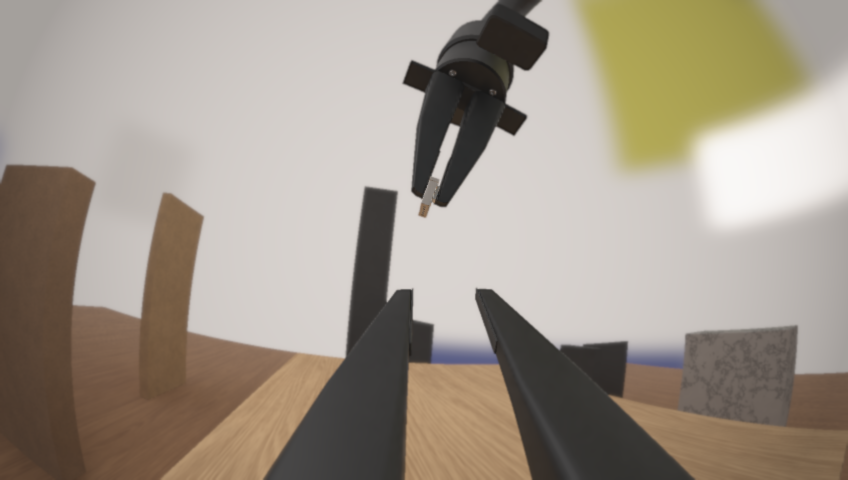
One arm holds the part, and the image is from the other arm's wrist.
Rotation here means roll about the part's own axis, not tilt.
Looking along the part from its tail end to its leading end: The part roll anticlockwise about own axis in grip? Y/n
no

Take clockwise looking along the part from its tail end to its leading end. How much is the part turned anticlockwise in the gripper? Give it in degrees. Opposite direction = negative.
-9.1

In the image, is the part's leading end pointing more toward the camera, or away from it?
toward
